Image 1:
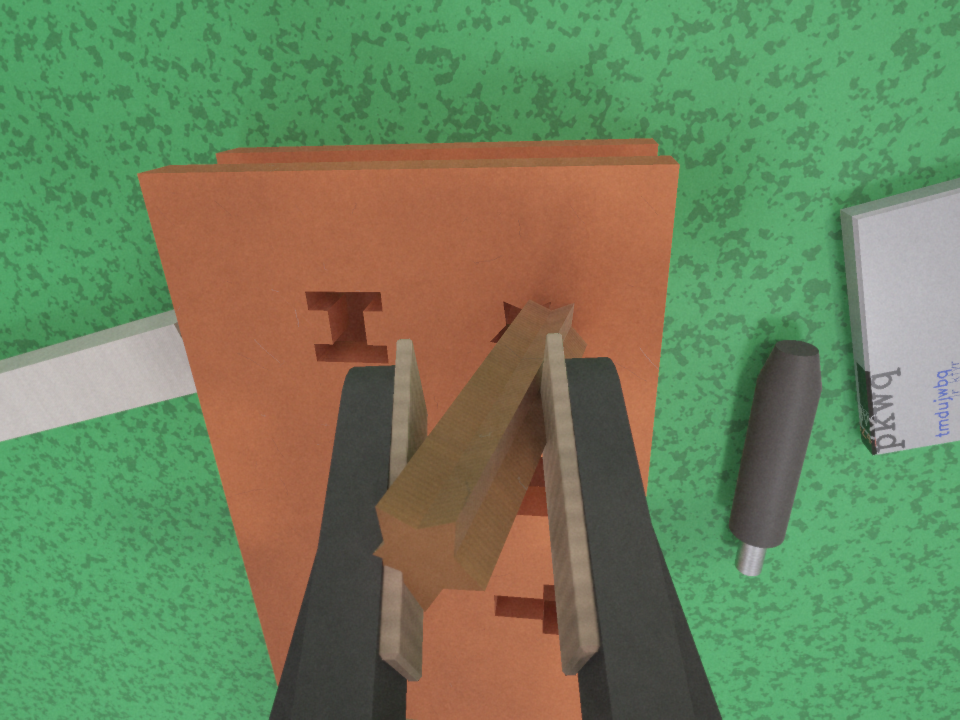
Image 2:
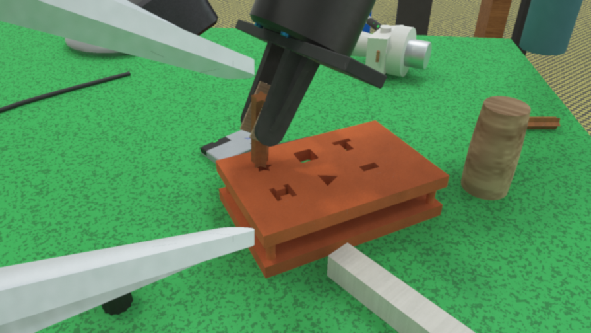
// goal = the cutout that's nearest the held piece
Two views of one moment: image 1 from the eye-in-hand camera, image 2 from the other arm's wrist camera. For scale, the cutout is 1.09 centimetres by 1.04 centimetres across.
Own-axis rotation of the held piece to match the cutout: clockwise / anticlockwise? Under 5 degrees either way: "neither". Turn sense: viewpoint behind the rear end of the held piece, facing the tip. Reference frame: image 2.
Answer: neither

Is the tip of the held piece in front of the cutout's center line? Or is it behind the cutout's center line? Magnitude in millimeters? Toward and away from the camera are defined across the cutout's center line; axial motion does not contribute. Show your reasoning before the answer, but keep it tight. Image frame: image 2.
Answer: Image 2: tip at (259, 162), cutout at (263, 167)
Image 1: tip at (551, 330), cutout at (526, 331)
Let g be the gap along the axis, d the offset away from image 2's camera, and s the offset to the right in image 2
s ≈ -2.0 mm
In image 2 it looks 2.6 mm out along the axis: 0.83 g + 0.56 d = 2.6
In image 1 it looks 3.4 mm across the axis (right is positive): 0.98 d - 0.21 s = 3.4
Solving: g = 1.1 mm, d = 3.0 mm
Answer: 3.0 mm behind

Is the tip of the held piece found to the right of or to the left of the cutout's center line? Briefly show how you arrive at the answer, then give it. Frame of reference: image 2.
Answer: Tip at (259, 162), cutout at (263, 167)
Gap along the axis ≈ 1.0 mm
Pushed straight in, it lands at (260, 164)
Its miss has a component of 3.4 px to the left
Scale that way ≈ 1.71 px/mm
Offset = 3.4 / 1.71 = 2.0 mm
Answer: Left

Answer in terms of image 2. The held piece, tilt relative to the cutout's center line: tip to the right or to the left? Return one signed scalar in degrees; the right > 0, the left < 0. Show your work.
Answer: Tip at (259, 162)
30 mm back along its center line: (260, 122)
If it were straight, that would be at (257, 117)
The difference has a component of 3.1 px to the right
At about 1.83 px/mm, that's 3.1 / 1.83 = 1.7 mm
Its rear end leans asin(1.7 / 30) = 3° that way, so its tip points to the left
Answer: -3

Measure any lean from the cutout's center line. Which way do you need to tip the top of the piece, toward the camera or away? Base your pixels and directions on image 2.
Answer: away

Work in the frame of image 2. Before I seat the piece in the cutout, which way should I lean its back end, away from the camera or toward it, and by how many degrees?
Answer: Away from the camera, by 10 degrees.
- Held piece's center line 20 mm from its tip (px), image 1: (513, 395)
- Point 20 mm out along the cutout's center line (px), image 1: (515, 399)
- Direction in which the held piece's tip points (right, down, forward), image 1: [0.31, -0.41, 0.86]
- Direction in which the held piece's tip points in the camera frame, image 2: [-0.07, 0.72, 0.69]
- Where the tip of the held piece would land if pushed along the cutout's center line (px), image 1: (551, 327)
